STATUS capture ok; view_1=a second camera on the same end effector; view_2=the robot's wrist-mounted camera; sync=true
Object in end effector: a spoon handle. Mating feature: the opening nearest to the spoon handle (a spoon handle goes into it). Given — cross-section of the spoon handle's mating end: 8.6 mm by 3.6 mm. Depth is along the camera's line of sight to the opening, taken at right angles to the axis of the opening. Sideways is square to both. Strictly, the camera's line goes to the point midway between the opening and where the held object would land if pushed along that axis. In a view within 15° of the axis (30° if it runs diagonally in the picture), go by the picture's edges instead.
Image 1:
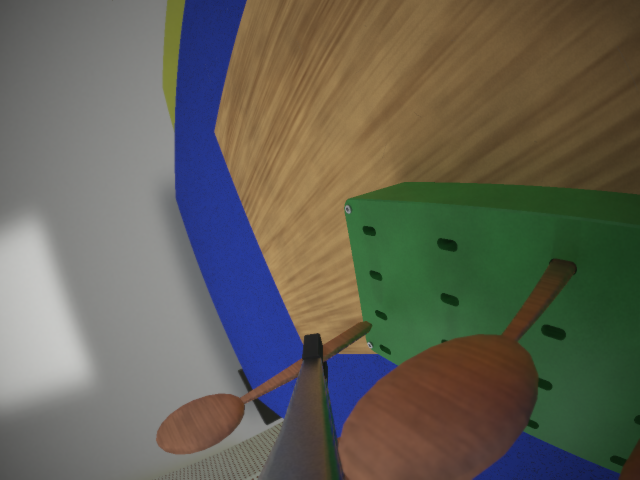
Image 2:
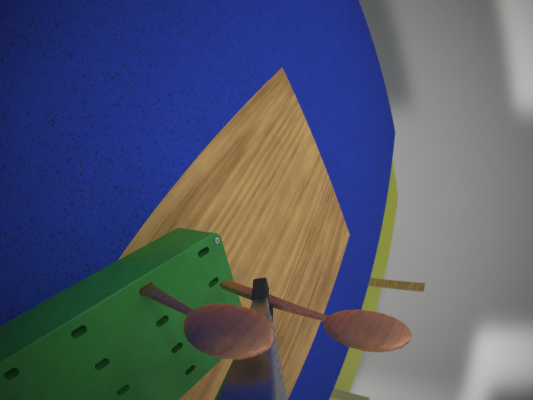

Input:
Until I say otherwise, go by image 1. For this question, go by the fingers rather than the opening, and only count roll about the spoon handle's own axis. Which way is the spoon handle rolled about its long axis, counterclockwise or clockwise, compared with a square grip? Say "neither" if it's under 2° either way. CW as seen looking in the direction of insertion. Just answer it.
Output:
Clockwise
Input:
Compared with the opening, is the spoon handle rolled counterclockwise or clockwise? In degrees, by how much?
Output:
8° clockwise
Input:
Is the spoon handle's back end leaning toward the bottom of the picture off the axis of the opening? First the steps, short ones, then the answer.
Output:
Leading end at (368, 323)
50 mm back along its center line: (290, 373)
If it were straight, that would be at (286, 369)
The difference has a component of 5.8 px toward the bottom of the picture
At about 2.16 px/mm, that's 5.8 / 2.16 = 2.7 mm
Its back end leans asin(2.7 / 50) = 3° that way, so its leading end points toward the top of the picture
Answer: Yes
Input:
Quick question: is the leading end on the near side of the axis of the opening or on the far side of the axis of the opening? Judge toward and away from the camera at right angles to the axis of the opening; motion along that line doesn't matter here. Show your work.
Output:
Image 1: leading end at (368, 323), opening at (381, 315)
Image 2: leading end at (222, 283), opening at (213, 282)
Let g be the gap along the axis, d the offset away from image 1's camera, and s the offset downward in image 1
s ≈ 0.7 mm
In image 1 it looks 7.8 mm out along the axis: 0.84 g + 0.54 d = 7.8
In image 2 it looks -1.4 mm across the axis (down is positive): -0.99 d - 0.1 s = -1.4
Solving: g = 8.4 mm, d = 1.3 mm
Answer: Far side
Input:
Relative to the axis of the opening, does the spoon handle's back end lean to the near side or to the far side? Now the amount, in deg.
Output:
4° to the near side
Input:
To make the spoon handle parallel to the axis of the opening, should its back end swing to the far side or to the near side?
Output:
Far side
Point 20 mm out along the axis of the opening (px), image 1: (352, 332)
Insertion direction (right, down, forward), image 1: [0.82, -0.31, 0.48]
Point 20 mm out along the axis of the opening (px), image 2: (235, 289)
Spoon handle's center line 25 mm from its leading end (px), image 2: (250, 293)
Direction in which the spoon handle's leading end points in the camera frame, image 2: [-0.76, -0.03, 0.65]
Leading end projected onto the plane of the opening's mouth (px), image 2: (213, 280)
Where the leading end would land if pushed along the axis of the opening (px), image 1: (380, 316)
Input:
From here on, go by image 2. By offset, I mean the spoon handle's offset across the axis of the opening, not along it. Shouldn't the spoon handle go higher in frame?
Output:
No
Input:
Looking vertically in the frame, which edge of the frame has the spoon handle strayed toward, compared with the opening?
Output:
The top edge
